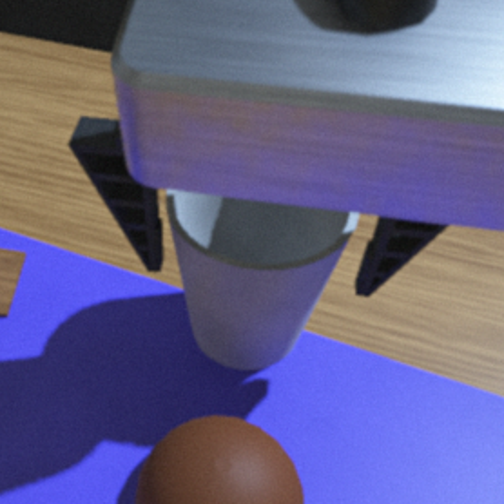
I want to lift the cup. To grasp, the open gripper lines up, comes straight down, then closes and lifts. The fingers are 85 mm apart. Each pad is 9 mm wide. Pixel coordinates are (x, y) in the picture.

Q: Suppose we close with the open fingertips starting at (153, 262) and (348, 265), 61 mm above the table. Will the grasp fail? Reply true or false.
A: false
